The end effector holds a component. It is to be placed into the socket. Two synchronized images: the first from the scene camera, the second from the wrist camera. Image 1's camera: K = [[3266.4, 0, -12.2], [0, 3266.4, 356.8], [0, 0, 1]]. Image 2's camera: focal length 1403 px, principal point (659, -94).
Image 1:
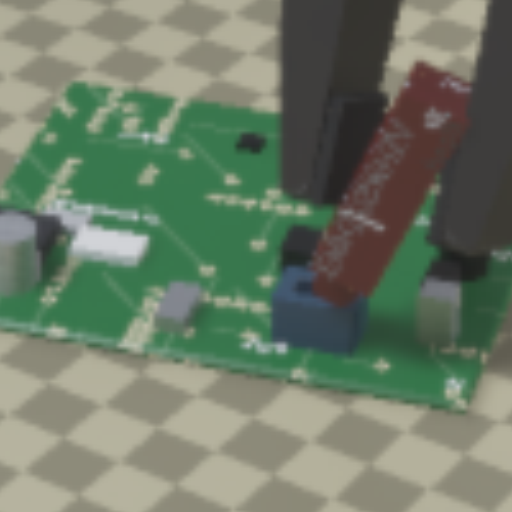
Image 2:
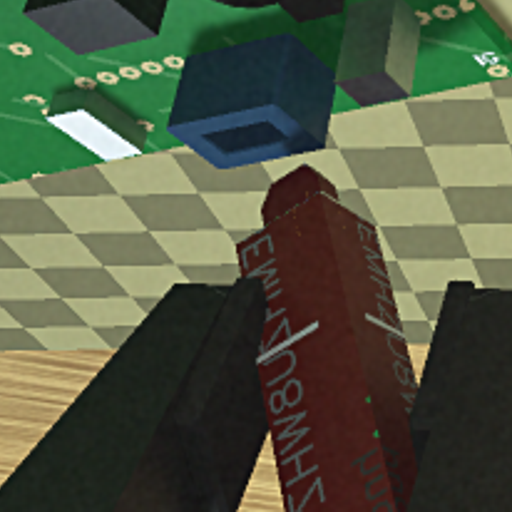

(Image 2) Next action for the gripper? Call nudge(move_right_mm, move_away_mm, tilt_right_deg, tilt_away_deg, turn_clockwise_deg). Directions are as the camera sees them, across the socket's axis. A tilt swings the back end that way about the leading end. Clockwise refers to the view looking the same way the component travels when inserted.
nudge(-4.7, -2.1, -19, 12, 3)
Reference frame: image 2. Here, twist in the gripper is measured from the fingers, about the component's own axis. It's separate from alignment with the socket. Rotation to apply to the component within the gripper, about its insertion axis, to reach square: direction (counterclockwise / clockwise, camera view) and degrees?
clockwise, 22°
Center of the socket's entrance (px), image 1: (320, 288)
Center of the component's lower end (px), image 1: (328, 297)
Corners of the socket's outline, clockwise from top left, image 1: (299, 277), (348, 286), (342, 300), (292, 291)
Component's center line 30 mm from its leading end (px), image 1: (417, 137)
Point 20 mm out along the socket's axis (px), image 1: (325, 161)
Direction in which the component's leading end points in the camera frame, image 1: [-0.30, 0.67, 0.68]
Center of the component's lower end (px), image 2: (293, 177)
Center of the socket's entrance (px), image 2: (246, 138)
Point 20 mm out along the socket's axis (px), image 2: (196, 357)
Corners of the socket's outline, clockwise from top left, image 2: (202, 135), (267, 121), (290, 140), (225, 154)
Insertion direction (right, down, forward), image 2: [0.01, -0.78, 0.63]
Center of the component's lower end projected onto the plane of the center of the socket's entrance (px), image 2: (297, 157)
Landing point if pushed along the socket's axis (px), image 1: (328, 310)
